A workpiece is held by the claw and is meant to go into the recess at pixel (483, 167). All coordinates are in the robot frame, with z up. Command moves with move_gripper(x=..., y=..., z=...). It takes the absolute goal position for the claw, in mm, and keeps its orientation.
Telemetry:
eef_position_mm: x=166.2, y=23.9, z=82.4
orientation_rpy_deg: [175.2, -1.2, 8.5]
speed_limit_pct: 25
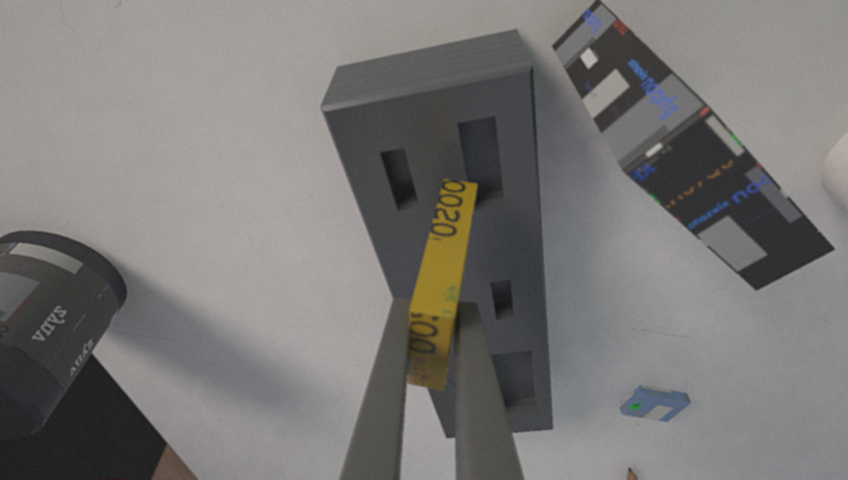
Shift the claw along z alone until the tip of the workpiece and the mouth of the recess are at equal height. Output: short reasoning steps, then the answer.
Now at x=166.2, y=23.9, z=82.4
Move by x=0.0, y=0.0, z=-11.4
x: 166.2 + 0.0 = 166.2
y: 23.9 + 0.0 = 23.9
z: 82.4 - 11.4 = 71.0
=> move_gripper(x=166.2, y=23.9, z=71.0)
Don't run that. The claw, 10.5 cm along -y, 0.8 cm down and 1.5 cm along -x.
move_gripper(x=151.2, y=-81.1, z=74.4)
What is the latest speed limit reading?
25%
